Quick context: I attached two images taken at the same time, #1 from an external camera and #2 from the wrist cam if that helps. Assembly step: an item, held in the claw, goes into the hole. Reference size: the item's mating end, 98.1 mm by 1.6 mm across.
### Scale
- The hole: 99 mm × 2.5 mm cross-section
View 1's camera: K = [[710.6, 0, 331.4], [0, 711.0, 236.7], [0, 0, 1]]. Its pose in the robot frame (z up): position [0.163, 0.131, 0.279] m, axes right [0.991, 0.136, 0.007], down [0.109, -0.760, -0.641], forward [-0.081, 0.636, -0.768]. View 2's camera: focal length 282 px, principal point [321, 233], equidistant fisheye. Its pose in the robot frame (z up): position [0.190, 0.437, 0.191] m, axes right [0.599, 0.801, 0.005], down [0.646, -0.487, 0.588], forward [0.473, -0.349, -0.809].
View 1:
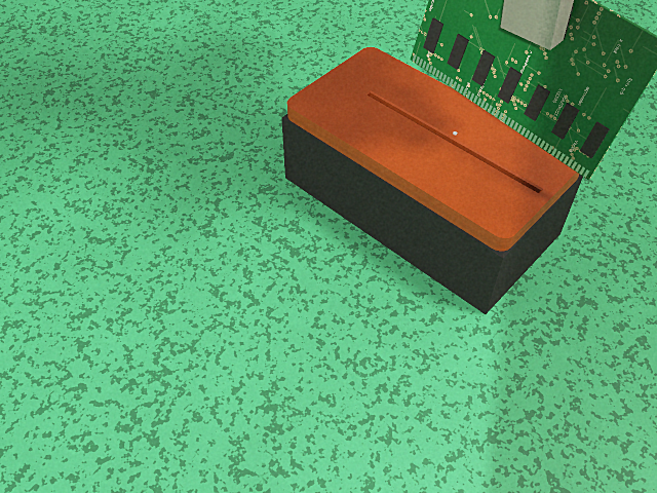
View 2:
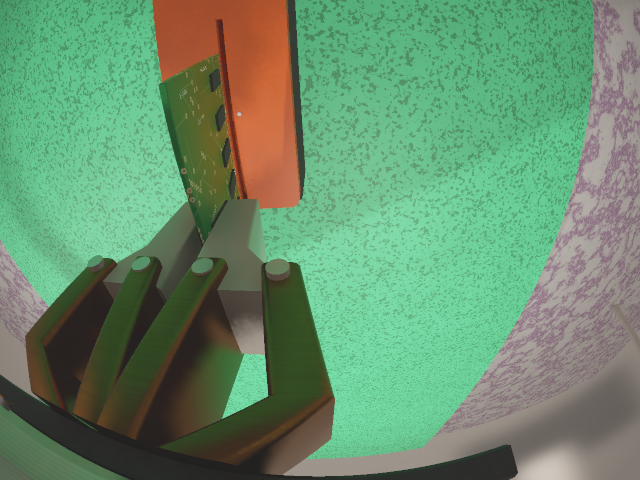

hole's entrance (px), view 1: [449, 138]
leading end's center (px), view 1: [494, 116]
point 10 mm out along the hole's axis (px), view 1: [451, 122]
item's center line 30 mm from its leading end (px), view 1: [520, 57]
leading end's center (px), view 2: [232, 162]
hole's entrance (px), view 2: [230, 115]
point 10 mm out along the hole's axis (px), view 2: [224, 119]
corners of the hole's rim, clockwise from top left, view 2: [217, 22], [222, 21], [246, 197], [242, 198]
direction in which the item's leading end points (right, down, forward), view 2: [-0.17, -0.65, 0.74]
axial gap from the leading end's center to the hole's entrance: 21.3 mm
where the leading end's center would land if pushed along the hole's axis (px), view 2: [243, 147]
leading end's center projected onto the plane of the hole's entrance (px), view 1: [486, 151]

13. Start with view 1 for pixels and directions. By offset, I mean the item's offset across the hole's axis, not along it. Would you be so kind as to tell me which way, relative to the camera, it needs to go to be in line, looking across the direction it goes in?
Away from the camera

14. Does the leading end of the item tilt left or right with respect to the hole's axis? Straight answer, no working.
left

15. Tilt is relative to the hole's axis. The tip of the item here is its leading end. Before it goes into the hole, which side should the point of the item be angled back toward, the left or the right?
It should be angled back toward the right.

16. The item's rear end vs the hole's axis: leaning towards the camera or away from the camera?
away

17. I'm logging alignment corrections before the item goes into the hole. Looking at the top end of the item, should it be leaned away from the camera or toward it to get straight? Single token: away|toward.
toward

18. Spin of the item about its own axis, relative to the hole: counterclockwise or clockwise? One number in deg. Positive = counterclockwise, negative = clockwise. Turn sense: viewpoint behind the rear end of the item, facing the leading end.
-2

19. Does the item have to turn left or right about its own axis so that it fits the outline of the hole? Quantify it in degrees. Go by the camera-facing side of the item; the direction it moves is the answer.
right, 2°

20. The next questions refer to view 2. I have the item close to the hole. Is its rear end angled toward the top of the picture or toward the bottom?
Bottom

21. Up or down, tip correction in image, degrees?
Down 5°

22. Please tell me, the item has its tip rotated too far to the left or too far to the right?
Too far to the left.
